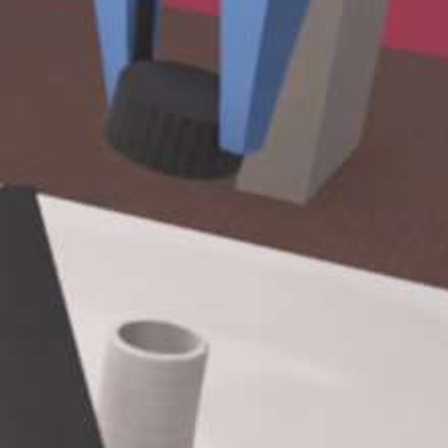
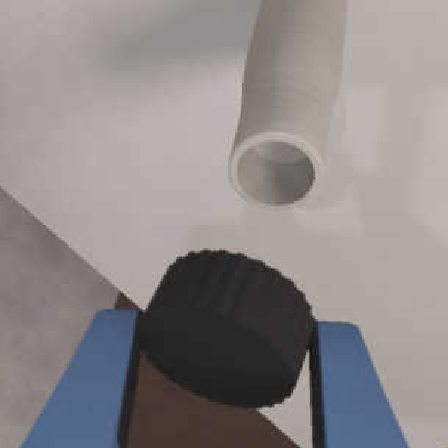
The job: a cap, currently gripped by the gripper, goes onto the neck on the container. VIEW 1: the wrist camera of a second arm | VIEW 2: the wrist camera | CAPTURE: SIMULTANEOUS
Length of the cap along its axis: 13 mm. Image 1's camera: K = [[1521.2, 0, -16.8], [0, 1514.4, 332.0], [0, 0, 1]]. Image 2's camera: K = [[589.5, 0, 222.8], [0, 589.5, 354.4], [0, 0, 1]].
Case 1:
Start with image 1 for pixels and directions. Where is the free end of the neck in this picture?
(158, 337)

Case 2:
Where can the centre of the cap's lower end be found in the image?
(172, 146)

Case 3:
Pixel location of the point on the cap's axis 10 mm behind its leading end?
(185, 102)

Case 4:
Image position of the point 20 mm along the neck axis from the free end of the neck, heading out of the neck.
(172, 252)

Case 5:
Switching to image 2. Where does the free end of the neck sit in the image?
(275, 174)

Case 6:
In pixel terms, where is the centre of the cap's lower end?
(237, 307)

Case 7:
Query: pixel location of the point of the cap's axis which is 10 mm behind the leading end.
(219, 350)

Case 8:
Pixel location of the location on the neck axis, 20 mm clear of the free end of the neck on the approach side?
(264, 235)

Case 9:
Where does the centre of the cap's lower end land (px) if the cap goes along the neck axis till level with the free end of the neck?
(266, 151)

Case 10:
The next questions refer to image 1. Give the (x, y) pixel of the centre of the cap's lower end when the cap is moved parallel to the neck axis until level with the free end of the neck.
(142, 345)

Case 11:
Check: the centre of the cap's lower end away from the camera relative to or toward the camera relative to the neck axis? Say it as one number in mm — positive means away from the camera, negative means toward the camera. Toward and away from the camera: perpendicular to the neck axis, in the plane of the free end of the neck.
-6

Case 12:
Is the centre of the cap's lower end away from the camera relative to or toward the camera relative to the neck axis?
toward

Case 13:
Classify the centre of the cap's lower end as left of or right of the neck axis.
left

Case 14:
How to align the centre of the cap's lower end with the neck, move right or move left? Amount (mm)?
right, 3 mm

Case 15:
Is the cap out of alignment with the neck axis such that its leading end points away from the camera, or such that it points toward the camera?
away

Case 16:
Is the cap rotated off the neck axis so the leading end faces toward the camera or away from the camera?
away
